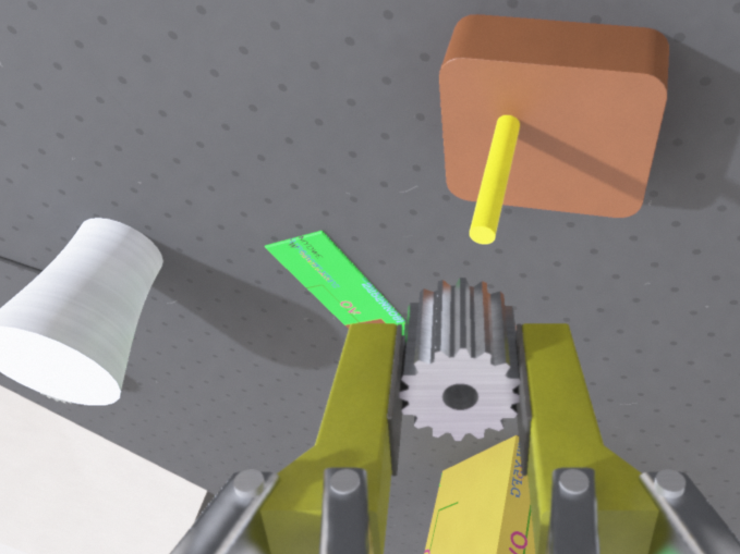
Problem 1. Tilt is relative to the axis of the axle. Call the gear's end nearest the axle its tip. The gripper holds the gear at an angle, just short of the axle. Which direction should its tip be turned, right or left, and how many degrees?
Right, 8 degrees
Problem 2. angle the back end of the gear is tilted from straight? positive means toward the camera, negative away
+19°
